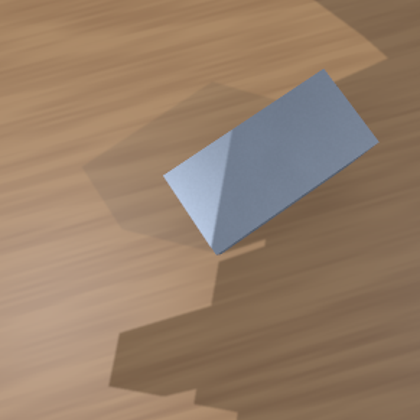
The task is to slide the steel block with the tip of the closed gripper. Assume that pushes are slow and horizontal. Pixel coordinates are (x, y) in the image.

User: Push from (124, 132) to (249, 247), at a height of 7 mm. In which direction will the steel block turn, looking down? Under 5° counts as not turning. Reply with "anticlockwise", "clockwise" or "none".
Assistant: anticlockwise
